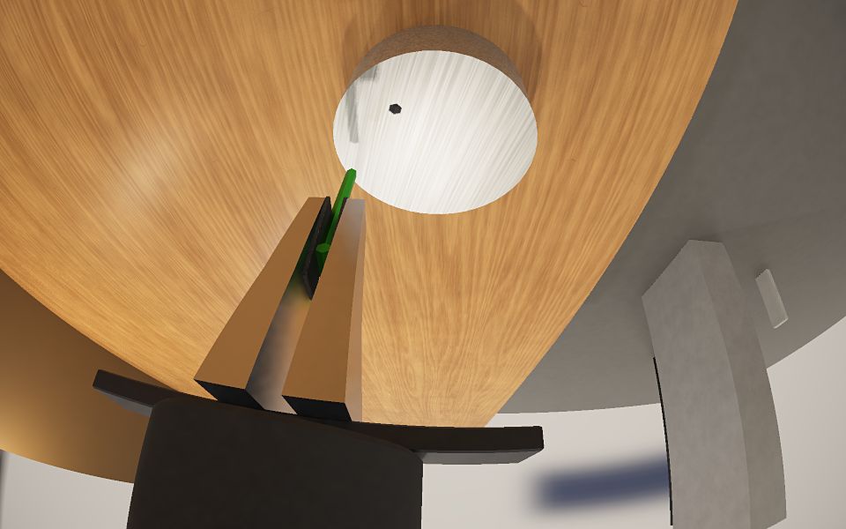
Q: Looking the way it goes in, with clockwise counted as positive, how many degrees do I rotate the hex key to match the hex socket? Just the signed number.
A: +12

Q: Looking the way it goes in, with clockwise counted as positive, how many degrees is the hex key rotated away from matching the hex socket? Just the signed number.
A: -12

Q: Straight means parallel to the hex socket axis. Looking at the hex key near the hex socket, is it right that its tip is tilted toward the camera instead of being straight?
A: No

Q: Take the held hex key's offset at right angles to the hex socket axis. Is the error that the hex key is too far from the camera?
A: Yes

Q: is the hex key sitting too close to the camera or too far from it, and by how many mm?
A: too far from the camera, 30 mm

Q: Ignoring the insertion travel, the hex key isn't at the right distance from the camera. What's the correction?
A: Bring it closer to the camera.

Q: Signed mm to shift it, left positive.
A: -11 mm
